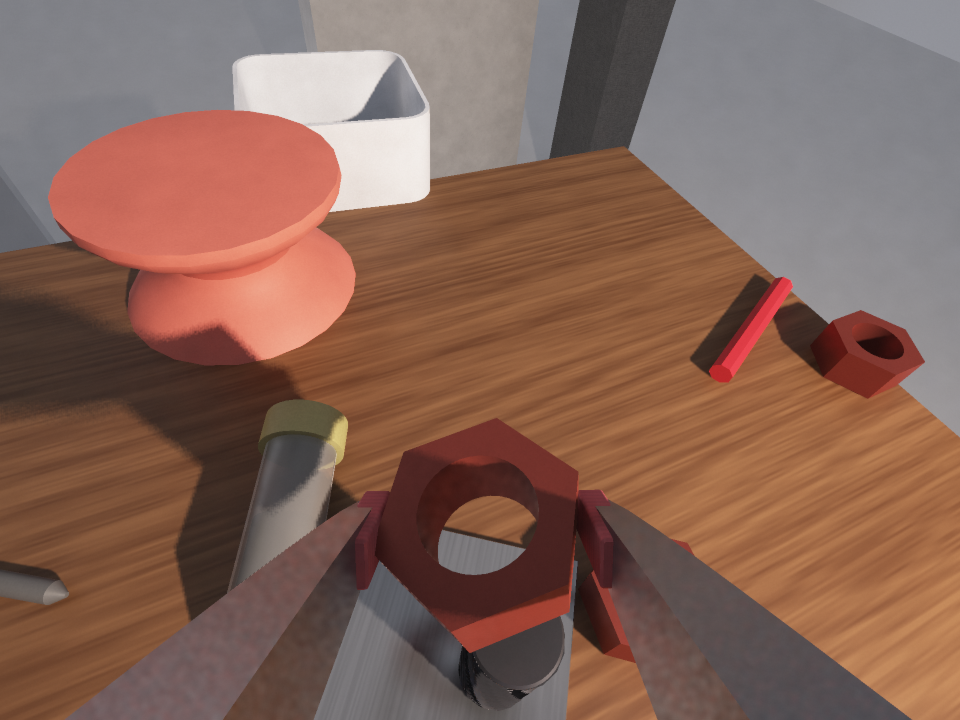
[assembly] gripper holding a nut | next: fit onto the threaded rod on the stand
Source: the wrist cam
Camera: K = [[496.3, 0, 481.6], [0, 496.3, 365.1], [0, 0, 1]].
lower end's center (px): [490, 546]
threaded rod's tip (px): [517, 632]
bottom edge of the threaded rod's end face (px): [519, 685]
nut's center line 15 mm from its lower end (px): [480, 521]
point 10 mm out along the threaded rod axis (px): [523, 622]
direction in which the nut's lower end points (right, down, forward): [0.14, 0.63, 0.77]
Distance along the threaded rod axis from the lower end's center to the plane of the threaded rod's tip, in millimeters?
Unclear from nearly end-on: probably 9 to 24 mm. A side view would help.
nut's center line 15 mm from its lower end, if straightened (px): [496, 521]
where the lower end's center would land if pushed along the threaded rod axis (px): [484, 566]
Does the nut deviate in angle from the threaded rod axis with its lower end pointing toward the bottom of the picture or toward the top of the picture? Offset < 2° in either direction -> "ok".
ok
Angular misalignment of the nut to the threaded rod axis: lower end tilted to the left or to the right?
right
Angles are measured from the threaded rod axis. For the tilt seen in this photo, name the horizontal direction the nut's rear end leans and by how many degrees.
Left, 13°
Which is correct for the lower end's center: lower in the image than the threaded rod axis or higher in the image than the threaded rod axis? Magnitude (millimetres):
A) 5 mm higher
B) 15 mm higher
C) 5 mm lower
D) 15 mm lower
B
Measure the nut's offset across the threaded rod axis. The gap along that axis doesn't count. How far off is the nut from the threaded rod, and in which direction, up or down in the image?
15 mm up
